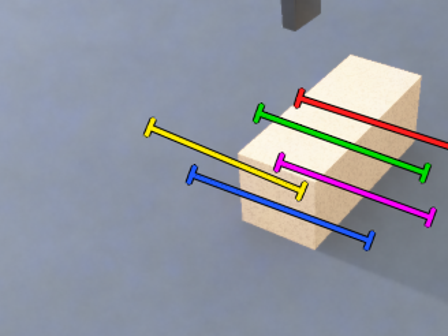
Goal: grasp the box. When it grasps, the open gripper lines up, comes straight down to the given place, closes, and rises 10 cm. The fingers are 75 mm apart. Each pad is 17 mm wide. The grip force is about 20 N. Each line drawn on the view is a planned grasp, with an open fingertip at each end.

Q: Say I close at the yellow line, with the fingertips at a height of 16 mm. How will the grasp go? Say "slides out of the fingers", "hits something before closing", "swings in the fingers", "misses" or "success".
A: hits something before closing
